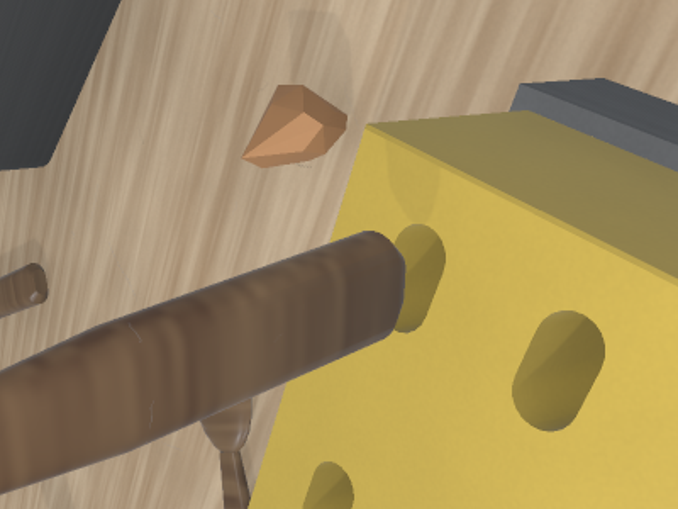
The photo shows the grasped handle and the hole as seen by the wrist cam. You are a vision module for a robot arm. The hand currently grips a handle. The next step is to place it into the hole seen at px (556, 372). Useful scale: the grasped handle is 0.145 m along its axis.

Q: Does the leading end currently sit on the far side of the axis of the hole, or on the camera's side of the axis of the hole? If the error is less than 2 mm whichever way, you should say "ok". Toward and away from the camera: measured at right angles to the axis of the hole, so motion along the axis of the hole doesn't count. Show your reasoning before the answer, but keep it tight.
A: Leading end at (388, 279), hole at (556, 372)
Gap along the axis ≈ 8.4 mm
Pushed straight in, it lands at (431, 272)
Its miss has a component of 102.8 px away from the camera
Scale that way ≈ 6.2 px/mm
Offset = 102.8 / 6.2 = 16.6 mm
=> Far side

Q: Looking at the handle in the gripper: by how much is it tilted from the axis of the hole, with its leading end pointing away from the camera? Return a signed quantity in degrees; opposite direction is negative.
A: +6

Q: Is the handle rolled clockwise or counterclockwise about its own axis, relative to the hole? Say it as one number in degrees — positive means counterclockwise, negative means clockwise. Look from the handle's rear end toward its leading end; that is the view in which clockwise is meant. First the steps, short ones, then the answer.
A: Across its leading end, its midline runs from (386, 311) to (389, 247)
Matched to the hole, that would run from (379, 308) to (397, 249)
So it's rolled about 16° counterclockwise
=> +16

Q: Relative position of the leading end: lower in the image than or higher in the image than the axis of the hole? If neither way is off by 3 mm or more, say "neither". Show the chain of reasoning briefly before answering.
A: Leading end at (388, 279), hole at (556, 372)
Gap along the axis ≈ 8.4 mm
Pushed straight in, it lands at (431, 272)
Its miss has a component of 121.9 px up in the image
Scale that way ≈ 7.24 px/mm
Offset = 121.9 / 7.24 = 16.8 mm
=> Higher

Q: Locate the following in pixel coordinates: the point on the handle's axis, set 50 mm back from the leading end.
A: (122, 385)

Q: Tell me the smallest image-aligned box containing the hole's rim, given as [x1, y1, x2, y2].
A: [512, 310, 605, 431]

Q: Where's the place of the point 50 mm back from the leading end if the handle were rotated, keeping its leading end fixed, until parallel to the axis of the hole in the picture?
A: (83, 330)
